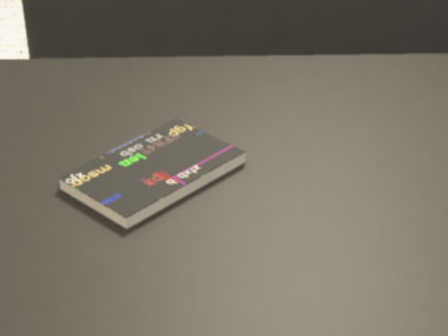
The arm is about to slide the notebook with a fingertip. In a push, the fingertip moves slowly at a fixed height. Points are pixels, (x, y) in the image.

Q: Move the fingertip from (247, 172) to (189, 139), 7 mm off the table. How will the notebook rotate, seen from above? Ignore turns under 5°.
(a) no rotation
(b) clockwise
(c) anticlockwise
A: c
